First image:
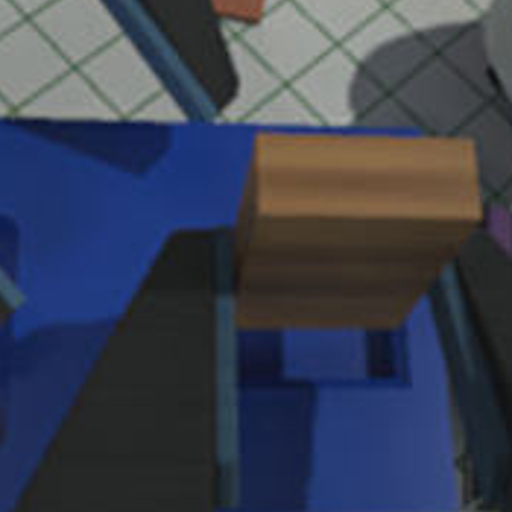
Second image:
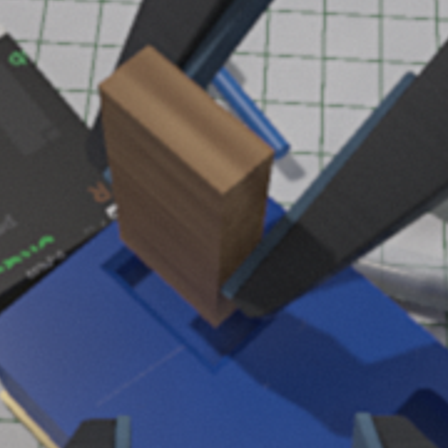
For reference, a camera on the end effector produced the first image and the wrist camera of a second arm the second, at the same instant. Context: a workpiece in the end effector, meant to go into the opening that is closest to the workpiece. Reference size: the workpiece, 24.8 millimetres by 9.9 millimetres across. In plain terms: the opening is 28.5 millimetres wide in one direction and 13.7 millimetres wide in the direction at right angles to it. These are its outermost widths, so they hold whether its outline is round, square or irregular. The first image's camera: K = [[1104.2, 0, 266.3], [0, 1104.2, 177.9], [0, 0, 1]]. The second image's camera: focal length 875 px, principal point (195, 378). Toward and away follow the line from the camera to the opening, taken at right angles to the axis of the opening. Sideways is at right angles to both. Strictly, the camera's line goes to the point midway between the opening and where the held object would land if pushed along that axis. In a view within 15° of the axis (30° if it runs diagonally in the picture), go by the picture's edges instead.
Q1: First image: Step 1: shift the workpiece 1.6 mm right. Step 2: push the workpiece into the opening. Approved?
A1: Yes. It's already straight, so go ahead.
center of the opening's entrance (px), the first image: (305, 332)
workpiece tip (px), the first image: (311, 296)
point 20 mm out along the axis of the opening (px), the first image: (326, 290)
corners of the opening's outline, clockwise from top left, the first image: (213, 289), (391, 291), (398, 375), (214, 375)
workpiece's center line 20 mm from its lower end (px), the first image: (334, 247)
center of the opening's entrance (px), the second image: (188, 291)
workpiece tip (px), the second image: (186, 265)
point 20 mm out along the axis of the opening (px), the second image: (187, 239)
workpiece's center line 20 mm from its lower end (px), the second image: (185, 205)
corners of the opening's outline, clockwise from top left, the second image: (113, 266), (163, 224), (264, 316), (214, 362)
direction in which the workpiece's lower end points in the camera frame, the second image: [0.00, 0.36, 0.93]
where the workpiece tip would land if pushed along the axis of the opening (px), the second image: (187, 299)
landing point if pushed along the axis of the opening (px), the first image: (297, 324)
